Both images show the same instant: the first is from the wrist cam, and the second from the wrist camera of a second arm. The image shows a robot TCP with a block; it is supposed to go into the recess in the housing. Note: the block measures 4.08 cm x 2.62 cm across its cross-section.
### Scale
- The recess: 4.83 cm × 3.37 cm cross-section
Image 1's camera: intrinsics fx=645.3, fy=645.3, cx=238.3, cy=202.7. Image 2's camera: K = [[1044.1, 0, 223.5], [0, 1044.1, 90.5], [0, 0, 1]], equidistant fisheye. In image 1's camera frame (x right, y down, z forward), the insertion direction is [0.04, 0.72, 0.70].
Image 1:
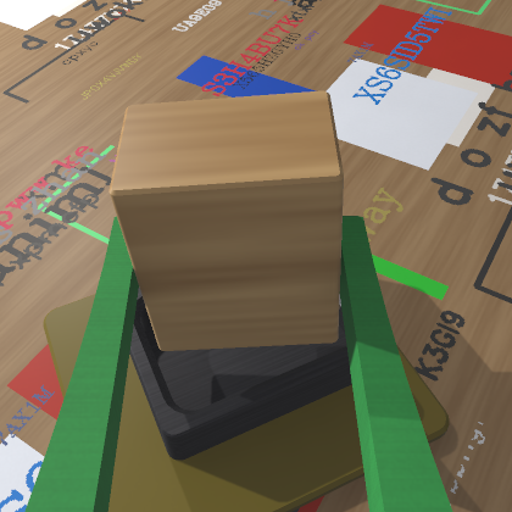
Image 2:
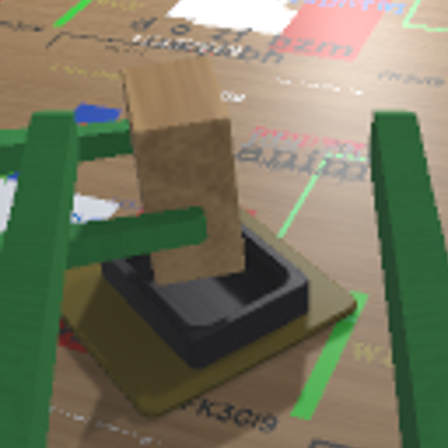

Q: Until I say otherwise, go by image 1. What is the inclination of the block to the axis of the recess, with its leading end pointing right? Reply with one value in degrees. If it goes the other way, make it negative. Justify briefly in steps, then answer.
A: Leading end at (247, 301)
50 mm back along its center line: (226, 140)
If it were straight, that would be at (239, 138)
The difference has a component of 13.1 px left
At about 5.38 px/mm, that's 13.1 / 5.38 = 2.4 mm
Its back end leans asin(2.4 / 50) = 3° that way, so its leading end points right
Answer: 3

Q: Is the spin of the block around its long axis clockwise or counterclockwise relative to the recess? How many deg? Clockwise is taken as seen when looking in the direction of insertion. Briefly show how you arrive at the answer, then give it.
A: Across its leading end, its midline runs from (166, 306) to (329, 297)
Matched to the recess, that would run from (170, 334) to (319, 271)
So it's rolled about 24° clockwise
Answer: clockwise, 24°

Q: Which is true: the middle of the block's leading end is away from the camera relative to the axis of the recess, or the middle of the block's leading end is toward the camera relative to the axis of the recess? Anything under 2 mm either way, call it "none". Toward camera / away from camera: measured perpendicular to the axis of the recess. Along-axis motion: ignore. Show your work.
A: Image 1: leading end at (247, 301), recess at (245, 318)
Image 2: leading end at (191, 240), recess at (199, 261)
Let g be the gap along the axis, d the offset away from image 1's camera, and s the offset to the right in image 1
s ≈ 0.6 mm
In image 1 it looks 4.0 mm out along the axis: 0.58 g + 0.81 d = 4.0
In image 2 it looks 6.5 mm out along the axis: 0.78 g + 0.07 d - 0.63 s = 6.5
Solving: g = 8.9 mm, d = -1.5 mm
Answer: none

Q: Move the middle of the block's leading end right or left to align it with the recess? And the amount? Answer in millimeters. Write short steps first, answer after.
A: Leading end at (247, 301), recess at (245, 318)
Gap along the axis ≈ 9.0 mm
Pushed straight in, it lands at (248, 323)
Its miss has a component of 2.4 px right
Scale that way ≈ 3.99 px/mm
Offset = 2.4 / 3.99 = 0.6 mm
Answer: left, 0.6 mm

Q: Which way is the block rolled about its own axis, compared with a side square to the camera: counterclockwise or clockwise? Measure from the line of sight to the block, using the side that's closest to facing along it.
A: clockwise
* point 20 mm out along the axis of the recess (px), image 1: (243, 267)
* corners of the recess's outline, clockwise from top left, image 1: (134, 303), (299, 242), (364, 334), (179, 413)
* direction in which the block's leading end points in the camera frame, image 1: [0.09, 0.71, 0.70]
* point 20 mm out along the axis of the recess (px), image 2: (193, 209)
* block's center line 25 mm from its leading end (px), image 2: (182, 170)
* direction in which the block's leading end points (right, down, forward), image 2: [0.09, 0.89, 0.46]
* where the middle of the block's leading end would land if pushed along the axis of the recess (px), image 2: (194, 263)

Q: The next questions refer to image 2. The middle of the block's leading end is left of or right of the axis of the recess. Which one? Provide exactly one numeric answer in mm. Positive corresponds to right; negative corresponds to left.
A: -1.5

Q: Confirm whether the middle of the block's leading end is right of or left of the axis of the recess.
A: left
